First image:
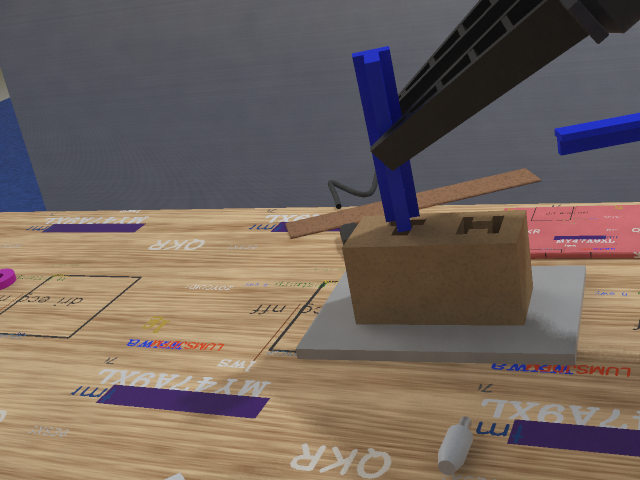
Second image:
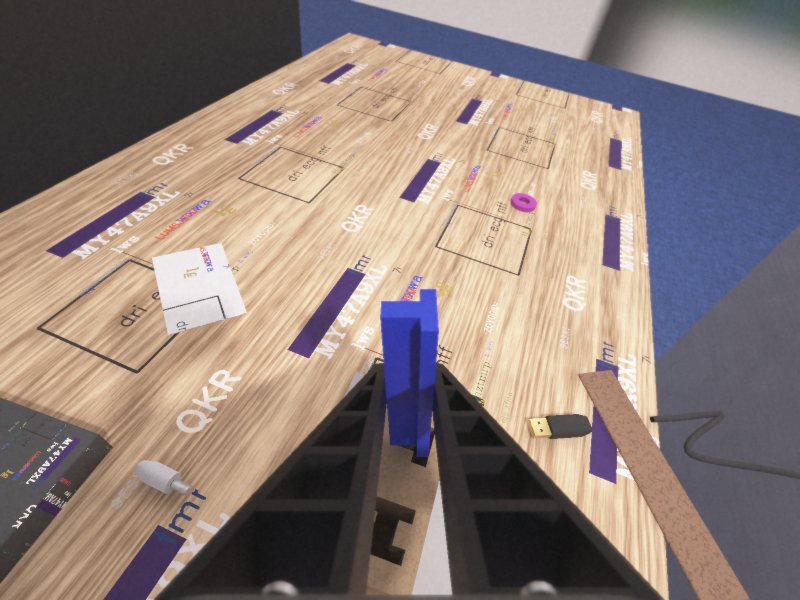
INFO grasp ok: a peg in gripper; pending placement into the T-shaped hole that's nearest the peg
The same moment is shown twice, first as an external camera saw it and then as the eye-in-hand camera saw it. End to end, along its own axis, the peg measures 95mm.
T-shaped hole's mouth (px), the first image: (403, 227)
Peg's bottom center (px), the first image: (403, 222)
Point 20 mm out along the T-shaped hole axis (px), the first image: (398, 193)
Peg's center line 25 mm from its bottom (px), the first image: (395, 181)
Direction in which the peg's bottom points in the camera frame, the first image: [0.21, 0.84, 0.49]
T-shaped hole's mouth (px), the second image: (411, 440)
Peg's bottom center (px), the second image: (409, 438)
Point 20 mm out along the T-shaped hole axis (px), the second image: (417, 423)
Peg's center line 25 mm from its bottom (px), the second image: (409, 413)
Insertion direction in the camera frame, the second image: [-0.13, 0.66, 0.74]
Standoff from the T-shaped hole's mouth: 3.6 mm
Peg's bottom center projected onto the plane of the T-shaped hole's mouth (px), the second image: (408, 441)
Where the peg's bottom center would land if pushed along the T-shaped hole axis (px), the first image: (404, 228)

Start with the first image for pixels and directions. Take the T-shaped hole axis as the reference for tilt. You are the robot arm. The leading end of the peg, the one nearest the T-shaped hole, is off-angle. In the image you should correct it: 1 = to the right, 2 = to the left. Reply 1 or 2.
2

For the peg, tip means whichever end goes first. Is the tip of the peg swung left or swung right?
It's swung right.

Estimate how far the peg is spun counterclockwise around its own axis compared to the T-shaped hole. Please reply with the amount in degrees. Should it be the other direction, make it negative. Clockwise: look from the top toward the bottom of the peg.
17

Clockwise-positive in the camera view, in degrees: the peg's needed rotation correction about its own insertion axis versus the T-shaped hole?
17°

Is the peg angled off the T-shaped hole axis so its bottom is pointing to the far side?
Yes

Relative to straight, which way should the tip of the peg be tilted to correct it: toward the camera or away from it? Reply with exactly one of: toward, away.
toward

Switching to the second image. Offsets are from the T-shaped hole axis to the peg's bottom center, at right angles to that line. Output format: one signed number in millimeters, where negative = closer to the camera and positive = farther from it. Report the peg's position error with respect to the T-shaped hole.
-0.8

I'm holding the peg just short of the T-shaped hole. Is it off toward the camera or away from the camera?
It's off toward the camera.
